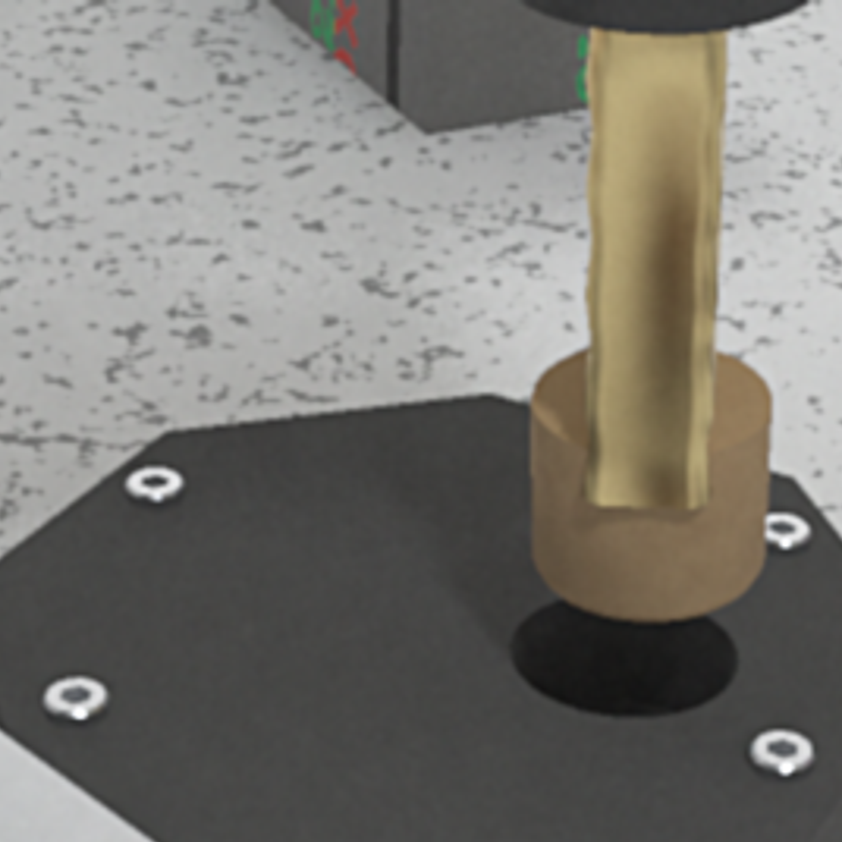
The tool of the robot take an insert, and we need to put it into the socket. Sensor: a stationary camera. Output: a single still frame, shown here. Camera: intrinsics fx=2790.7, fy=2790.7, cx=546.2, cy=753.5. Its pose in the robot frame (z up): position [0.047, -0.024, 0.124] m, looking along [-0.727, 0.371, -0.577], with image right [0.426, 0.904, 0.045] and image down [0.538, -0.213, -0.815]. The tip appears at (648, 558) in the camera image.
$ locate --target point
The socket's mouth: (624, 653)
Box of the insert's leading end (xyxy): [538, 501, 757, 620]
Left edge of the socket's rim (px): (509, 644)
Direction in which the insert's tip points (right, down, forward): [0.00, 0.80, 0.60]
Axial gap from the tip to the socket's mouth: 10.7 mm
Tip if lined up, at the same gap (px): (633, 527)
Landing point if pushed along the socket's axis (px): (638, 685)

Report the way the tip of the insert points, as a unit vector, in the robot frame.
[0.00, 0.05, -1.00]

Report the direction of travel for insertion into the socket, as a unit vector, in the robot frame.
[0.00, 0.00, -1.00]

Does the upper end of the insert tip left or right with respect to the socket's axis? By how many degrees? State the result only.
Left, 2.5 degrees

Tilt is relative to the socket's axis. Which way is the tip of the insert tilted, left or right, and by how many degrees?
Right, 2.5 degrees

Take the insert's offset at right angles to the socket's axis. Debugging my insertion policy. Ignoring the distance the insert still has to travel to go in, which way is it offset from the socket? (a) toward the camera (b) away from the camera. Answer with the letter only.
a

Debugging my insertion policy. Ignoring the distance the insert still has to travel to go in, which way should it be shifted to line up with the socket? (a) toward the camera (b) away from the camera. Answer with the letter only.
b

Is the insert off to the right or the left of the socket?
It's off to the right.

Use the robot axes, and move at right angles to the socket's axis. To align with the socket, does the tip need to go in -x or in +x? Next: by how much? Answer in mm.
-x, 4.2 mm

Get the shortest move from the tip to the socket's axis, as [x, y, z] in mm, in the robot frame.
[-4.2, 1.0, 0.0]

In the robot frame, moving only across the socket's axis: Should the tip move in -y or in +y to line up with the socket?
+y
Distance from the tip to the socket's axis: 4.3 mm
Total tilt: 3.0 degrees
